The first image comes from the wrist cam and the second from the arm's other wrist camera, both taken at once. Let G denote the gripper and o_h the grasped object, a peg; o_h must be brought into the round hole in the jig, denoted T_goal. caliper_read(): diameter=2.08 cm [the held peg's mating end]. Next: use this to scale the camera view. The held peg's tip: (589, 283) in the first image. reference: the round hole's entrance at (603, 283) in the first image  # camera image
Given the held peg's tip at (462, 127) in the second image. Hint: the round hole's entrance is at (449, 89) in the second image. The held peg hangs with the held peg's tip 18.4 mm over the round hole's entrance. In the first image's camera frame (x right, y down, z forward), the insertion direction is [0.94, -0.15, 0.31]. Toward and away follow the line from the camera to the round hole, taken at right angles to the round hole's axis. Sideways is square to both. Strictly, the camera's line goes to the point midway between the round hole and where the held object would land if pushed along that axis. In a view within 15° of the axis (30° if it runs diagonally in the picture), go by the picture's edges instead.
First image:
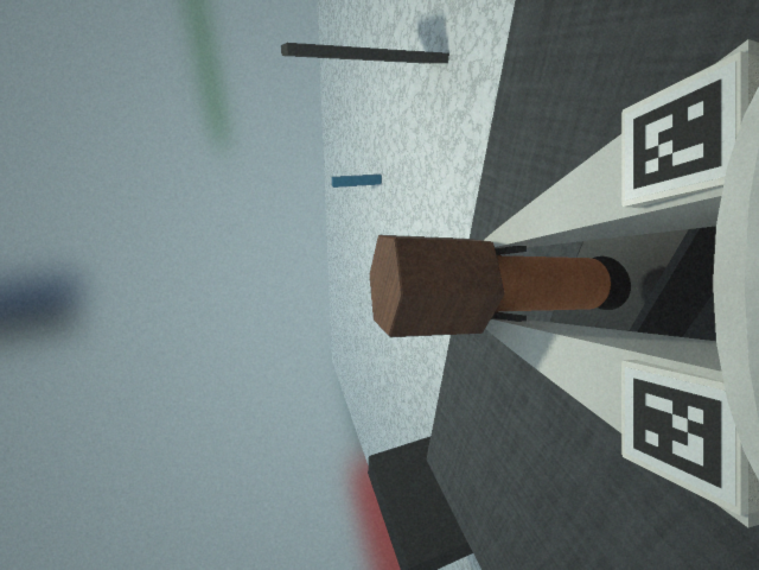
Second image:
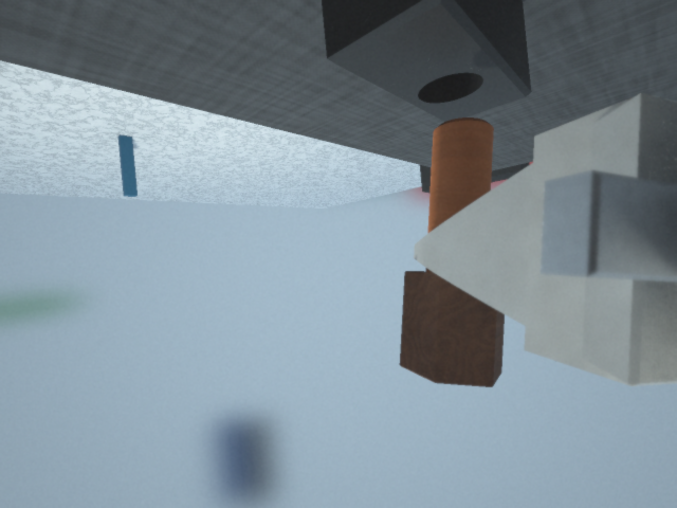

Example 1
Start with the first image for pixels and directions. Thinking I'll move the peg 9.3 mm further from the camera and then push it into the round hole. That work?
Not yet. Tilt the peg's tail end 9 degrees toward the bottom of the picture, pivoting on its tip. Then make that move, and slide it straight in.

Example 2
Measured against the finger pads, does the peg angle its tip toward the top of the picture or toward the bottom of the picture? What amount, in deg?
0 degrees
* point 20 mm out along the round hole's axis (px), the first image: (568, 290)
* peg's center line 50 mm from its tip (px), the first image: (482, 283)
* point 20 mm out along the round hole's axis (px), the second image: (454, 140)
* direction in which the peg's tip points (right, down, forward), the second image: [0.06, -1.00, 0.02]
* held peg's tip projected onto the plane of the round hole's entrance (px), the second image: (458, 77)
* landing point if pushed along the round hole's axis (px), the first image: (622, 277)

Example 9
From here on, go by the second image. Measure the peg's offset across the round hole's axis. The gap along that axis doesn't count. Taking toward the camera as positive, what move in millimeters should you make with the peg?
-8.7 mm

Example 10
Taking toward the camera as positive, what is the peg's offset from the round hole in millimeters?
8.7 mm

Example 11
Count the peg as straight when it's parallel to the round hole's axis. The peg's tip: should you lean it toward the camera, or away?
toward

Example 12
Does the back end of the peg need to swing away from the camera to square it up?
Yes
